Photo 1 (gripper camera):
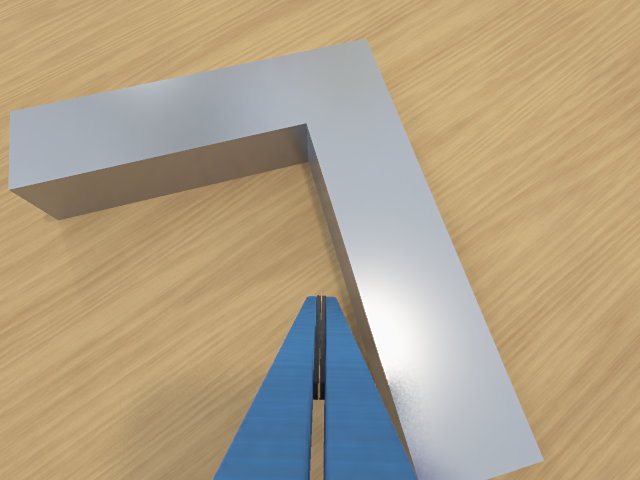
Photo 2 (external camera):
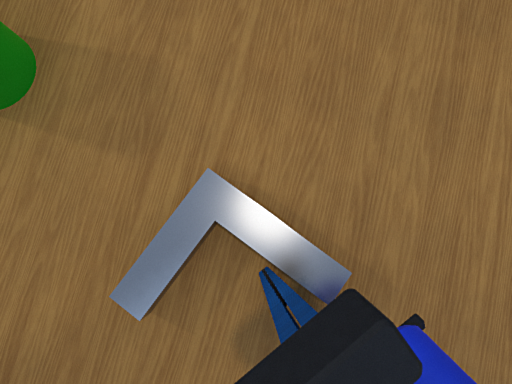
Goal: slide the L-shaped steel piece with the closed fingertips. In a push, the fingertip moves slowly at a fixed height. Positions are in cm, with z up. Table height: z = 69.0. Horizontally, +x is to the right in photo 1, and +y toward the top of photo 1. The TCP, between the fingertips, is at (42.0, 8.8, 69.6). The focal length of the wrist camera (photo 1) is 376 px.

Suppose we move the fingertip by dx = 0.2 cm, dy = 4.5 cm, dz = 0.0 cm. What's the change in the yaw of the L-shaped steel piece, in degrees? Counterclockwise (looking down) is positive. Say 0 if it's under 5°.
7
